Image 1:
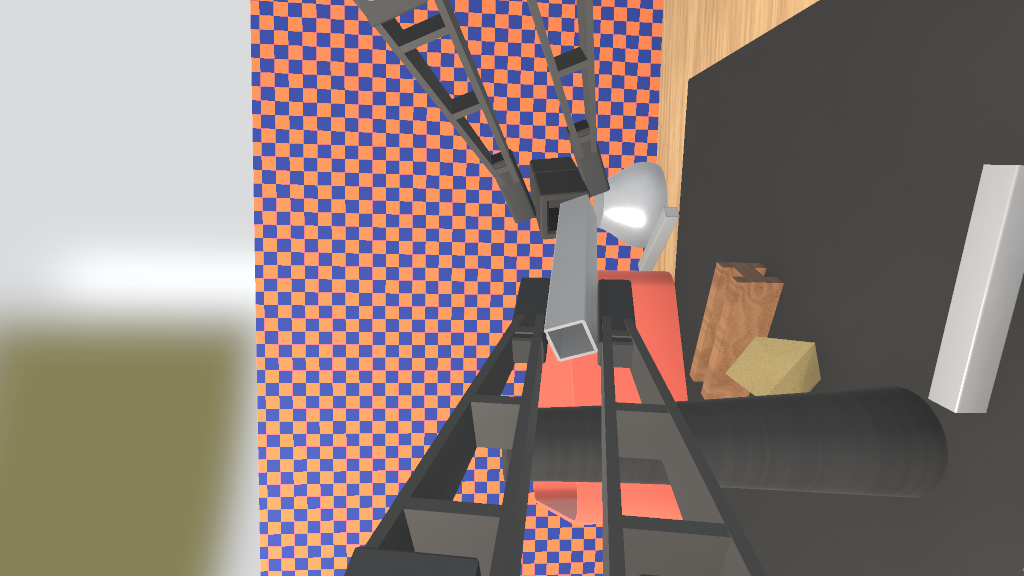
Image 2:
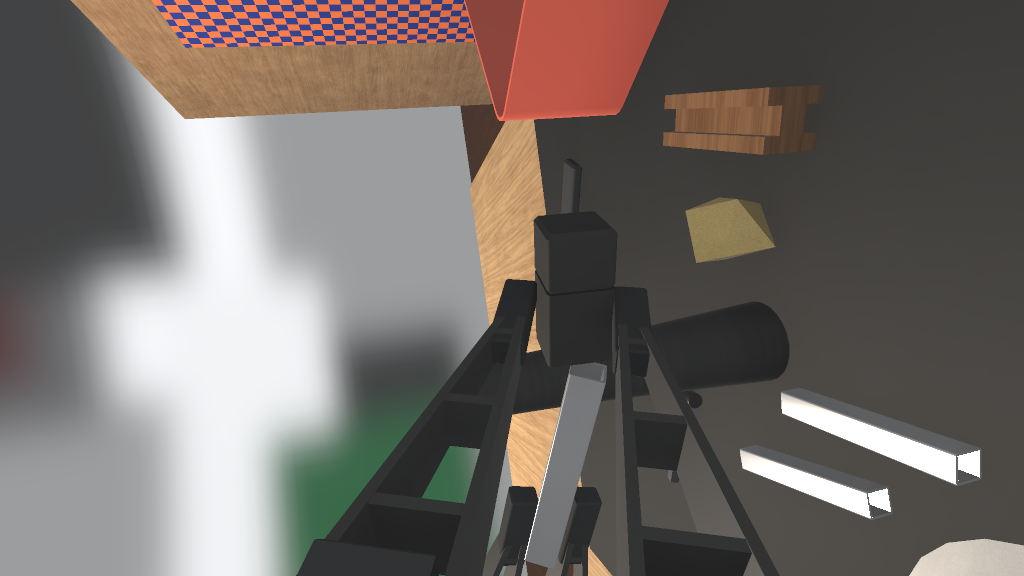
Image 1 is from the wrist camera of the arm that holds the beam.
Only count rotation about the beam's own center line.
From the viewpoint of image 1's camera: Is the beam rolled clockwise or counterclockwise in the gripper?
counterclockwise

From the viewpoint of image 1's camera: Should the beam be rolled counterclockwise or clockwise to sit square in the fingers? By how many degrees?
21° clockwise

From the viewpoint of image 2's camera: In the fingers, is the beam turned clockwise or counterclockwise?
clockwise

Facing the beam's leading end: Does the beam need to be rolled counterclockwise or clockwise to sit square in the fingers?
counterclockwise
